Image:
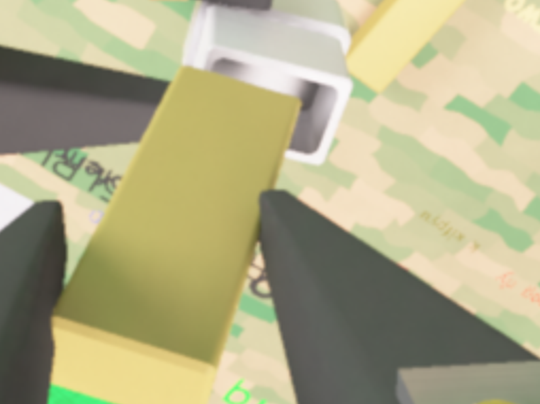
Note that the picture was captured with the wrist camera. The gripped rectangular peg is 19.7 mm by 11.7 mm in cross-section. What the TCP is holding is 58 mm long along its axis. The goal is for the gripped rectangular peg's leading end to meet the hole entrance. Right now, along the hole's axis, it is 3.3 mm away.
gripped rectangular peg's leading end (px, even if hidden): (234, 108)
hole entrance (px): (267, 108)
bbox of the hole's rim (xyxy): [194, 54, 342, 157]
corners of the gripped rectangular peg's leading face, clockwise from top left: (185, 65), (296, 98), (282, 149), (176, 117)
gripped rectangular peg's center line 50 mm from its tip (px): (144, 330)
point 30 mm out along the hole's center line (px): (274, 206)
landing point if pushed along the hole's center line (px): (234, 99)
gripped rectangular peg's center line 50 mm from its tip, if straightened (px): (236, 304)

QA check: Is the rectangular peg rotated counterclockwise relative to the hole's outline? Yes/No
Yes

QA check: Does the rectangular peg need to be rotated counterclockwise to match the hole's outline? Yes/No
No

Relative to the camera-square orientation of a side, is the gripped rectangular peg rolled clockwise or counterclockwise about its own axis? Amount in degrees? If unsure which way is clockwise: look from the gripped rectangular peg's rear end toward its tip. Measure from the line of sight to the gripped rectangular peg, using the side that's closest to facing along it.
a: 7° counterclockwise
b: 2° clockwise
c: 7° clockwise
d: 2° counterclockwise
a

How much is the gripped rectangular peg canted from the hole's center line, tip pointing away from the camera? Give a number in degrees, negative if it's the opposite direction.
-6

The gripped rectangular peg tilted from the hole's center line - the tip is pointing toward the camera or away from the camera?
toward

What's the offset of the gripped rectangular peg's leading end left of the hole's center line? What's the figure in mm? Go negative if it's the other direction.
+5

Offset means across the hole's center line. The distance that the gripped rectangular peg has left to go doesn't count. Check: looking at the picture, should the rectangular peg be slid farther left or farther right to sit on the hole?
Farther right

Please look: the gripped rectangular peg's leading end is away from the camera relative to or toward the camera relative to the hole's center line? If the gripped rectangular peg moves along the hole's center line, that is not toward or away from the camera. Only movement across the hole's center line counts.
toward

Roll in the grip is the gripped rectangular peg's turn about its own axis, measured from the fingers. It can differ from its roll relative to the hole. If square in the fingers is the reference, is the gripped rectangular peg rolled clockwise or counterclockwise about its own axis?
clockwise

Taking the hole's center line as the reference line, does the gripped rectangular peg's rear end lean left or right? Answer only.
left

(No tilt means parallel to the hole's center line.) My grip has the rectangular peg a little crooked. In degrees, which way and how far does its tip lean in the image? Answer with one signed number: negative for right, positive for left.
-13°
